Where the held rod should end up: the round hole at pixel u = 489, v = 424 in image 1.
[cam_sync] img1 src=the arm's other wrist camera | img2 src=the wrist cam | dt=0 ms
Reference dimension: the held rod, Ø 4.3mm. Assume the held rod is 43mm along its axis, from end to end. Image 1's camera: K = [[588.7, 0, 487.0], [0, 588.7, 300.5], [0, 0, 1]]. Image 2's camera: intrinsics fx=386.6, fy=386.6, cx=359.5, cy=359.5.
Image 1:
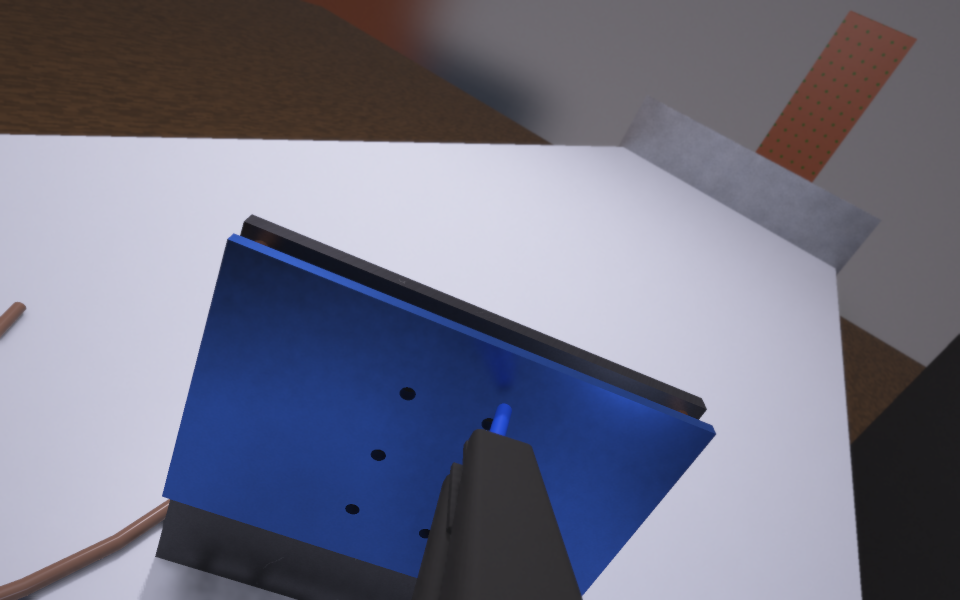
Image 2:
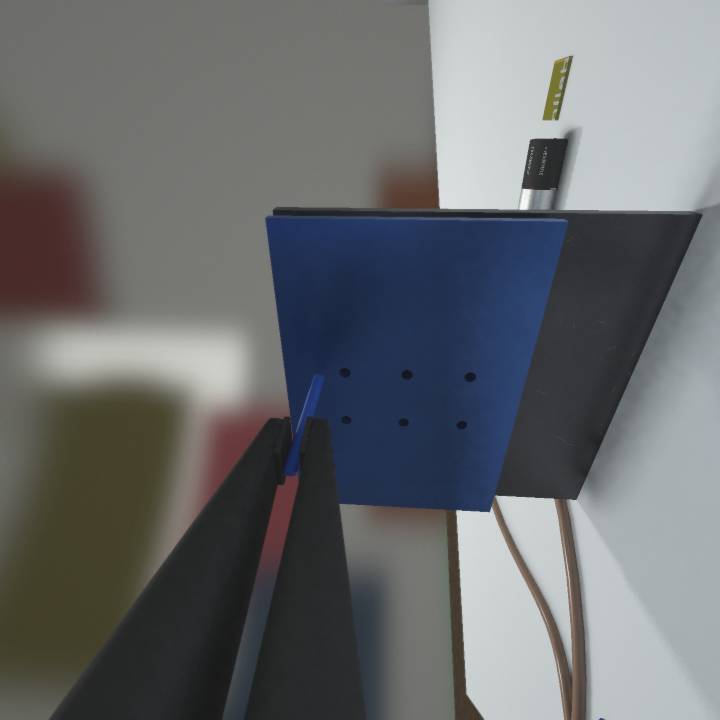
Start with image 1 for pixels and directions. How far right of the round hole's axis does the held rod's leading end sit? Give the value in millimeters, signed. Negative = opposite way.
4.1
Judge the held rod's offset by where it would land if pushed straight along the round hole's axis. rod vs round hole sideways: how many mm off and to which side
4.1 mm, right
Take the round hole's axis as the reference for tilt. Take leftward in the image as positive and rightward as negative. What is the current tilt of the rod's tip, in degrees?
-8.3°
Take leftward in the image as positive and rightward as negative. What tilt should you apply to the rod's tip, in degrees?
8.3°
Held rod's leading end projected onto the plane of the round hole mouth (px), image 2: (320, 371)
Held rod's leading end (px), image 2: (319, 377)
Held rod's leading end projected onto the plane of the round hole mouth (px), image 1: (504, 399)
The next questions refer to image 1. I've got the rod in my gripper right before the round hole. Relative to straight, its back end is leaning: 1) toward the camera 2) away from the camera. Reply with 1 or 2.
1
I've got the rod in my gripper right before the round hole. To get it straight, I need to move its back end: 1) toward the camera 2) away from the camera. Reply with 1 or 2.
2
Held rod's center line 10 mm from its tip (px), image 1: (498, 429)
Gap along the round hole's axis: 4.6 mm
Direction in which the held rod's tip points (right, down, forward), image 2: [0.14, -0.67, 0.73]
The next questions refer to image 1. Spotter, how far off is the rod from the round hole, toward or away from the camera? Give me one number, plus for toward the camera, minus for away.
+9.0 mm
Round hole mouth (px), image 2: (344, 372)
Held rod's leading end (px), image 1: (504, 410)
